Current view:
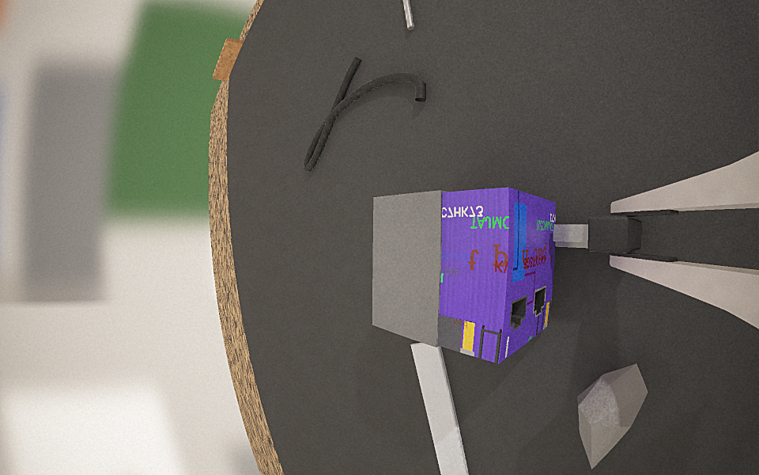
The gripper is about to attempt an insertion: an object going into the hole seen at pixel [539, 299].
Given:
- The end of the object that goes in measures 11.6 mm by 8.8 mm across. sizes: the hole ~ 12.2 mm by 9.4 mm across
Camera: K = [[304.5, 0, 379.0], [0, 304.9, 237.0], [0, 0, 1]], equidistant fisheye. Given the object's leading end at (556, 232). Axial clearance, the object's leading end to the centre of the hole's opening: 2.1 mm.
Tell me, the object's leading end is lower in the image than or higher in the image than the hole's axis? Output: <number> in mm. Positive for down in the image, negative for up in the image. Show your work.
Tip at (556, 232), hole at (539, 299)
Gap along the axis ≈ 2.1 mm
Pushed straight in, it lands at (551, 232)
Its miss has a component of 67.3 px up in the image
Scale that way ≈ 2.55 px/mm
Offset = 67.3 / 2.55 = 26.4 mm
=> -26.4
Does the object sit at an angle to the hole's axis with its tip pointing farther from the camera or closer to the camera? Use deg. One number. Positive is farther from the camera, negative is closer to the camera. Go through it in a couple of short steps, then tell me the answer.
If it were straight, the object would be seen about 74° from end-on
It's seen about 75° from end-on
Its tail end leans 75 - 74 = 1° farther from the camera, so its tip points closer to the camera
=> -1
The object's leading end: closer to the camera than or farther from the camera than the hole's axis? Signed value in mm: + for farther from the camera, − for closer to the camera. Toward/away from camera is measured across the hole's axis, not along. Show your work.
Tip at (556, 232), hole at (539, 299)
Gap along the axis ≈ 2.1 mm
Pushed straight in, it lands at (551, 232)
Its miss has a component of 6.5 px farther from the camera
Scale that way ≈ 0.73 px/mm
Offset = 6.5 / 0.73 = 8.9 mm
=> 8.9
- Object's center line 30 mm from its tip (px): (627, 234)
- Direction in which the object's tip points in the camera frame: [-0.66, -0.03, 0.75]
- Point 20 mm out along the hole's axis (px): (588, 305)
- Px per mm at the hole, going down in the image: 2.6
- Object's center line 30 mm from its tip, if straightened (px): (627, 234)
